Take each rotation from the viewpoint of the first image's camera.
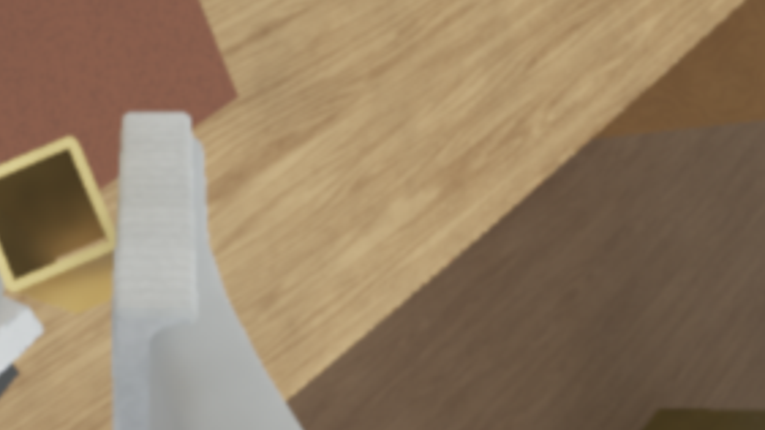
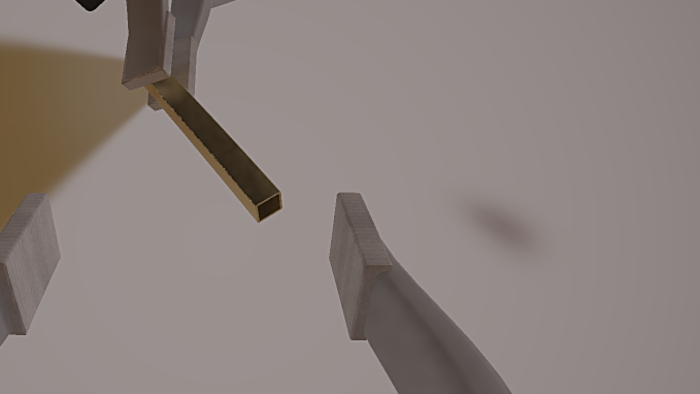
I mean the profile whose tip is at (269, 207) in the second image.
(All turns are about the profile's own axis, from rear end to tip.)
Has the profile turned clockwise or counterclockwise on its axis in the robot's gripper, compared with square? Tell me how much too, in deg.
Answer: Counterclockwise, 23 deg
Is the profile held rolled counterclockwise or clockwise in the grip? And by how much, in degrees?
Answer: Counterclockwise, 23 deg
